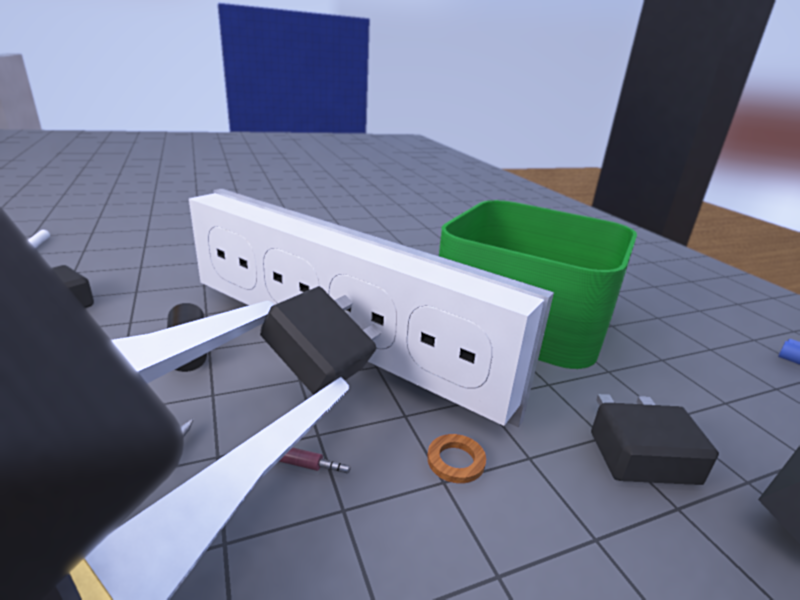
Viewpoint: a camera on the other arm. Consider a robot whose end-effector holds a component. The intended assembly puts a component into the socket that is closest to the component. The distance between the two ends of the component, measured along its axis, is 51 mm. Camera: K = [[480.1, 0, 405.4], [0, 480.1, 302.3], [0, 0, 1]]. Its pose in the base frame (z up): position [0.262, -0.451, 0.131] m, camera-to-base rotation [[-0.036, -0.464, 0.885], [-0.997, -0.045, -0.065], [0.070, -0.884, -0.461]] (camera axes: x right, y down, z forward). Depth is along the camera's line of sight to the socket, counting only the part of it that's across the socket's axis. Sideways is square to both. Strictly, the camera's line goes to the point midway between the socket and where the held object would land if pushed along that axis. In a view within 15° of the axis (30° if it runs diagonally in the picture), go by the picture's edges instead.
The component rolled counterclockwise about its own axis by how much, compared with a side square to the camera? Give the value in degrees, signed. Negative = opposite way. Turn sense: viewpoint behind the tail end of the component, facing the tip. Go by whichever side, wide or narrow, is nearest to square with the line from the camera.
21
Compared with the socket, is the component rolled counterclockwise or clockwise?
clockwise
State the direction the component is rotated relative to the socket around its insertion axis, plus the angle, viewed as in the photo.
clockwise, 28°
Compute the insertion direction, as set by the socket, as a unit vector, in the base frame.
[0.80, -0.60, 0.00]
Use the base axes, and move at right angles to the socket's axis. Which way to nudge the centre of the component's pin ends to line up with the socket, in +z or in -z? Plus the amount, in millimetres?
0.3 mm -z
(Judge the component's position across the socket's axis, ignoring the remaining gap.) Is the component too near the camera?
Yes
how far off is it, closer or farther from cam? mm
closer, 2.5 mm
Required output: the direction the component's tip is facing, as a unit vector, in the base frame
[0.81, -0.58, -0.03]
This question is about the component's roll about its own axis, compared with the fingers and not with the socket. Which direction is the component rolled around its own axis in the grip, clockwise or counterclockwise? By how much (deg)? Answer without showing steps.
0 degrees
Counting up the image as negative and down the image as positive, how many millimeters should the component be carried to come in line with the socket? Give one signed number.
-1.9 mm
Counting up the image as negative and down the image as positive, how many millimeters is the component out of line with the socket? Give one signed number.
+1.9 mm
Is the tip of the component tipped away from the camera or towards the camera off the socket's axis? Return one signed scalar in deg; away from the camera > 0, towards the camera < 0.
2
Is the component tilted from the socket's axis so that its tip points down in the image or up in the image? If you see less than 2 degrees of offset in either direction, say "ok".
ok
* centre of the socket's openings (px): (361, 311)
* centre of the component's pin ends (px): (362, 315)
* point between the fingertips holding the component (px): (307, 345)
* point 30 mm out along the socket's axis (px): (322, 334)
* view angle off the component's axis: 45 degrees
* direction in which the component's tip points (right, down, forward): [0.55, -0.32, 0.77]
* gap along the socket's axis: 2.9 mm
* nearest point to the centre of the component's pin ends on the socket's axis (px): (357, 313)
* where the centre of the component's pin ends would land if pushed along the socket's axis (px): (365, 313)
